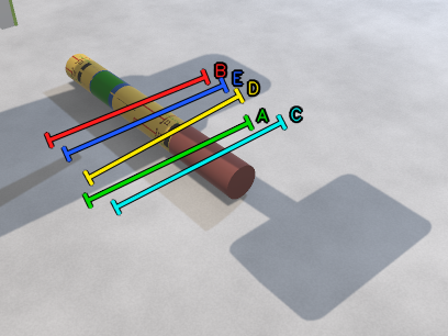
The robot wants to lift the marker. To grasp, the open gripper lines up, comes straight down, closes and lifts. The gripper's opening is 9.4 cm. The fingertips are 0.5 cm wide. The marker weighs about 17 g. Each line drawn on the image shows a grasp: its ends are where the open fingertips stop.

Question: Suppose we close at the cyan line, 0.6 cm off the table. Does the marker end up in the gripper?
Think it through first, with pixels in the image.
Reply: Open fingertips: (116, 207) and (281, 122)
Way in: clear.
The fingers overlap it by 1.0 cm from their tips.
Width at the pads: 1.5 cm
Once gripped, the pads press on it head-on.
Weight: about 17 g
Center of mass: (146, 115), 4.6 cm horizontally from the middle of where it's gripped
The pads can hold that.
Answer: Yes.
